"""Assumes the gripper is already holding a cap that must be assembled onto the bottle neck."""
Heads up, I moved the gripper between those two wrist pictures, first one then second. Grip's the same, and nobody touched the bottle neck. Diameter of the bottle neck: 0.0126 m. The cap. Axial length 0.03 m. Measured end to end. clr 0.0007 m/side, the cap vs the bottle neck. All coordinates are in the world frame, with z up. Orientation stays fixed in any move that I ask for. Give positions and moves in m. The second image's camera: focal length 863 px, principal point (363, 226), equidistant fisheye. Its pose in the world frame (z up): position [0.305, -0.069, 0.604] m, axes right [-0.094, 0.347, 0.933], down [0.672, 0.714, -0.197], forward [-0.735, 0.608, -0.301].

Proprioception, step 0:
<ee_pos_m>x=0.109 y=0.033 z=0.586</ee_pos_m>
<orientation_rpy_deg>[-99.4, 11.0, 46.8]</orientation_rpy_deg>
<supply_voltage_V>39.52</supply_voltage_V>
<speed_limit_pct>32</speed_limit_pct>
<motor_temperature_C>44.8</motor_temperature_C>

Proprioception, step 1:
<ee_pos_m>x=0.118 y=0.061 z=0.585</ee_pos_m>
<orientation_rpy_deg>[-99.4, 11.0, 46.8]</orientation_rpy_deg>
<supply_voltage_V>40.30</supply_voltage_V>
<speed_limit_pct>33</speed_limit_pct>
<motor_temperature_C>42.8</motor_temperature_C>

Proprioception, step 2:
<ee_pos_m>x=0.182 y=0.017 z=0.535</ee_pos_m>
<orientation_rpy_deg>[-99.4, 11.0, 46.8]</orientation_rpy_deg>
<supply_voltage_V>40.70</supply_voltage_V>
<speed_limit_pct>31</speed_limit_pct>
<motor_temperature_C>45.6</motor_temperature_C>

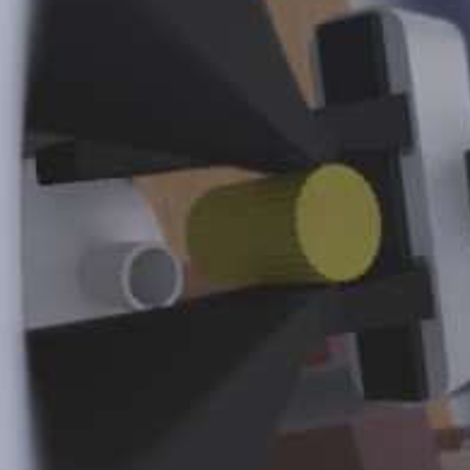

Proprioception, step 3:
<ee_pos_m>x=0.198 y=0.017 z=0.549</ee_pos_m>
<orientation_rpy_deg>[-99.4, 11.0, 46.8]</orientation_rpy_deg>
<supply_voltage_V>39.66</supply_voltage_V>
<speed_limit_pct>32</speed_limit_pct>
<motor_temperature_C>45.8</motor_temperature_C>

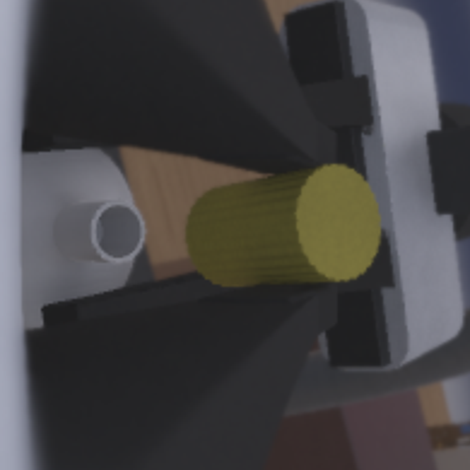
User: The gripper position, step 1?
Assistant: x=0.118 y=0.061 z=0.585
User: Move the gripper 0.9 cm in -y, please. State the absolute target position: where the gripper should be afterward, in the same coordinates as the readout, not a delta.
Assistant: x=0.198 y=0.008 z=0.549
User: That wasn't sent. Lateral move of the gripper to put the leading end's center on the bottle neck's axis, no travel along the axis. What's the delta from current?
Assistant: x=0.004 y=-0.006 z=-0.004
